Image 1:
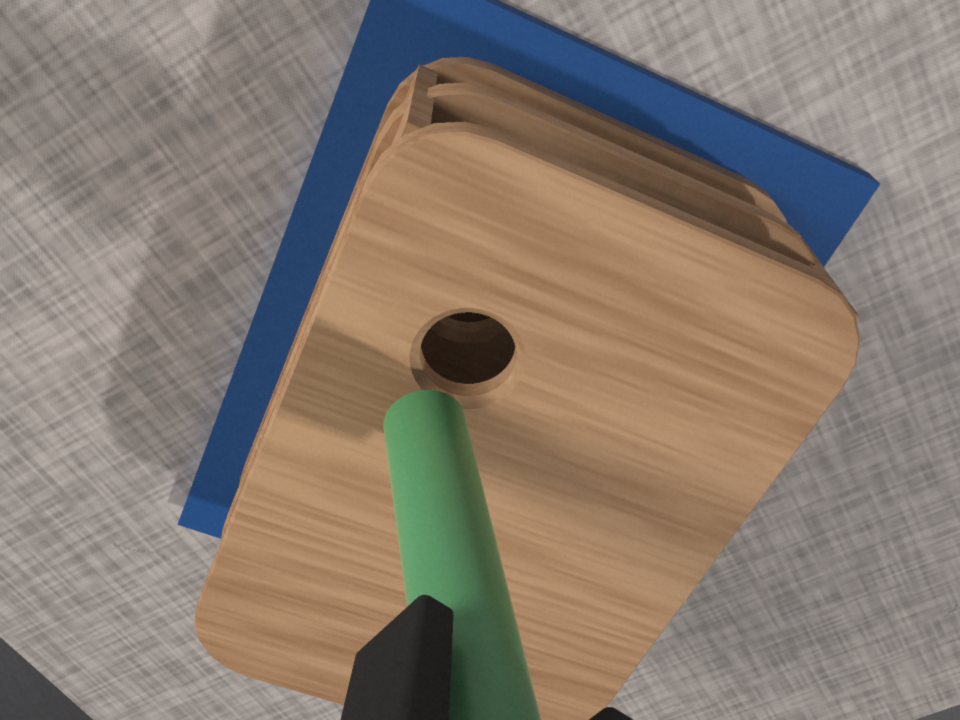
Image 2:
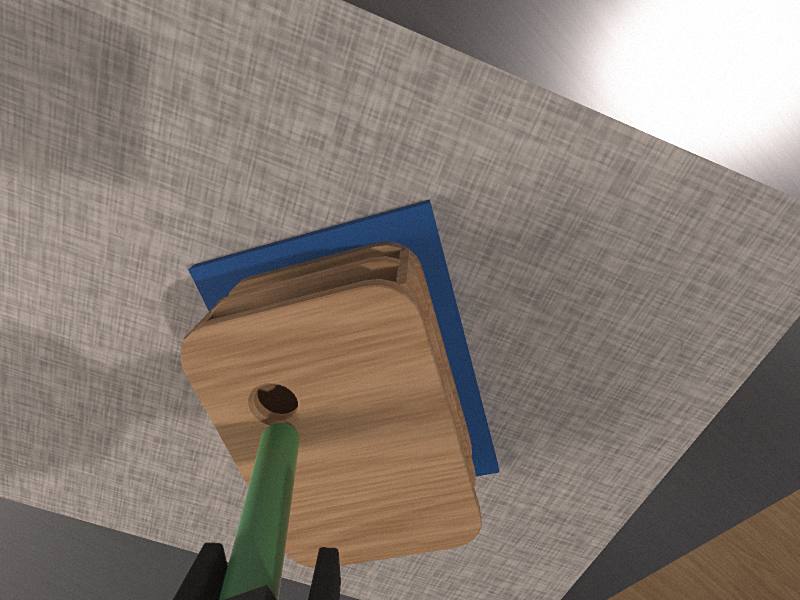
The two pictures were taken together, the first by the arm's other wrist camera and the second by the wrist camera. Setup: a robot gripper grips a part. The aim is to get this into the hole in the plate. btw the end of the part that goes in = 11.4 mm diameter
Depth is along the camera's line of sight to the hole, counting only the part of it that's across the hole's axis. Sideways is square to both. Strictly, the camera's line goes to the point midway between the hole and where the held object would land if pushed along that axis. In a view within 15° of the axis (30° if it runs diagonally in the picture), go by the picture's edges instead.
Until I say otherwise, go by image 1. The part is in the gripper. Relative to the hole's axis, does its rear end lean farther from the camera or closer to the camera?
Farther

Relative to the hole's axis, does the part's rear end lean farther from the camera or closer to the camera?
Farther

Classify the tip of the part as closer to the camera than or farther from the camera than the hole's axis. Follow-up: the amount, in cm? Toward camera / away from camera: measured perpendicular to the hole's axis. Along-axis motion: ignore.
0.93 cm farther

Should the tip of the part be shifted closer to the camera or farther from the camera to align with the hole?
Closer

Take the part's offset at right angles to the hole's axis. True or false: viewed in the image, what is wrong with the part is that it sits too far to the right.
False

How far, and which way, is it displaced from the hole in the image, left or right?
5.7 mm left

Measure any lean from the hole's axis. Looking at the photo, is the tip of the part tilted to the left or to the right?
To the left.

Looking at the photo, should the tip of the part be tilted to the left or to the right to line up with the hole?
To the right.
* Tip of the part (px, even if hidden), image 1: (423,418)
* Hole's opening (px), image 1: (467,359)
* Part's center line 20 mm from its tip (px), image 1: (442,515)
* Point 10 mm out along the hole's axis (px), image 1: (467,399)
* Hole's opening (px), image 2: (274,405)
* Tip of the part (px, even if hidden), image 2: (281,436)
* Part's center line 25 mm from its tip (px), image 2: (269,497)
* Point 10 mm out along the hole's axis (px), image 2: (264,427)
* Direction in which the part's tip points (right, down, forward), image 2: [-0.11, -0.36, 0.93]
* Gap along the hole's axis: 0.09 cm
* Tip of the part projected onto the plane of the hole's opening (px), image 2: (281,434)
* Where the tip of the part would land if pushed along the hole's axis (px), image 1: (423,415)

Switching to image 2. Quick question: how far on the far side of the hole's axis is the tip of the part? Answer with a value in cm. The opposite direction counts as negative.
0.95
